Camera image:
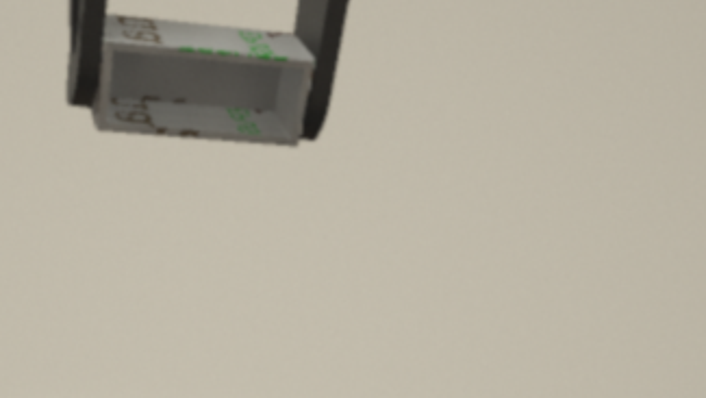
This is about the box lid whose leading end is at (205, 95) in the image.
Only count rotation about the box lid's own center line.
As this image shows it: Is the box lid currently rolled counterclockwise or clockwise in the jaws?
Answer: counterclockwise
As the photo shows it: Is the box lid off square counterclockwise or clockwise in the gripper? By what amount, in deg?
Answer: counterclockwise, 4°
